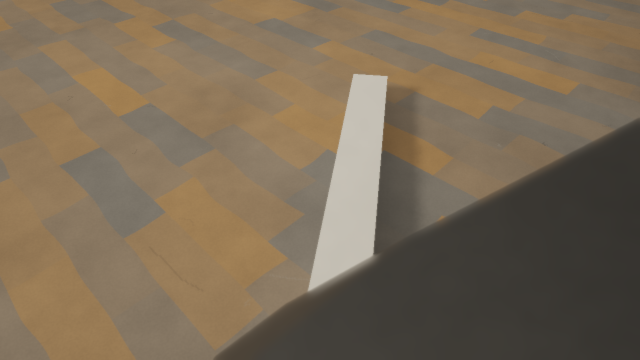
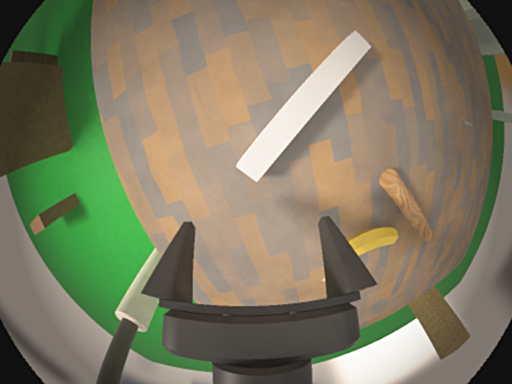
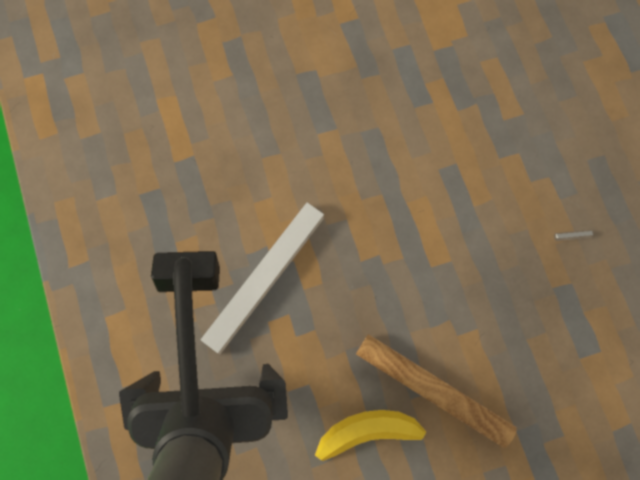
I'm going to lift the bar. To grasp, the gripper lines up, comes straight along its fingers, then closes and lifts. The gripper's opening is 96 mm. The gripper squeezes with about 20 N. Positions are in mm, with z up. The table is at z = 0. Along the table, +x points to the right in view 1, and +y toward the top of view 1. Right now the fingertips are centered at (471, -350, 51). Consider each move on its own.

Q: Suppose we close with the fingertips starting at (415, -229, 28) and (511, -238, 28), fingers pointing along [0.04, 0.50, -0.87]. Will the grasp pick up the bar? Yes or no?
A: No

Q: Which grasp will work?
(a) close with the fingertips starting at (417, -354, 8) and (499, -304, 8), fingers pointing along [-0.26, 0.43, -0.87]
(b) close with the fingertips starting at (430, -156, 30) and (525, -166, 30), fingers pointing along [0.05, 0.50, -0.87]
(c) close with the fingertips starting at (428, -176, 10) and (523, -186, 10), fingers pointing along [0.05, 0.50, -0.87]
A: (c)

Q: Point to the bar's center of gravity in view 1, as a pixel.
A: (357, 173)

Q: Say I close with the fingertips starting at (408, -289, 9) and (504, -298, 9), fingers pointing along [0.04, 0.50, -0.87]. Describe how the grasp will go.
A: It's held firmly, and lifts cleanly.

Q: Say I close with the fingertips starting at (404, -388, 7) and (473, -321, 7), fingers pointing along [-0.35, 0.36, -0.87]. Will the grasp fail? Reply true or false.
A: true

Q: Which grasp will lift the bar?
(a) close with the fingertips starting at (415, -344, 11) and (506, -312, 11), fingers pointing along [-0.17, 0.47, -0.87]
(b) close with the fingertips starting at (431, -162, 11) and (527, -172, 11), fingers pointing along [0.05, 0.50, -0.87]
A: (b)

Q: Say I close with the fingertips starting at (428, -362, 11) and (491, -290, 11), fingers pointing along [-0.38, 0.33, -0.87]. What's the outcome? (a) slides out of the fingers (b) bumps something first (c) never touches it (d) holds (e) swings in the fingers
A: a

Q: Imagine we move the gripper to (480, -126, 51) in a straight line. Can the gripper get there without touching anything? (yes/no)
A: yes
